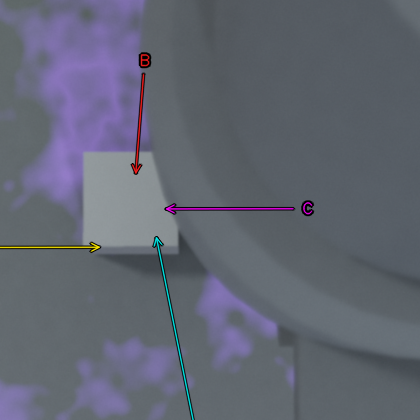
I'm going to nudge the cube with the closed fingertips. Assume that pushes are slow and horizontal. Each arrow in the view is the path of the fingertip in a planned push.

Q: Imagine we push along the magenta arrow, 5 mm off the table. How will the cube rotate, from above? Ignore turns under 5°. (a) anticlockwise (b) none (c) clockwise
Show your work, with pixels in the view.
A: The push goes from (293, 208) to (166, 208).
In the view, it goes mostly left.
The center of mass is at (133, 205).
The push's line passes through the center of mass.
Pushing left, through the center of mass, slides it with almost no turn.
Answer: b
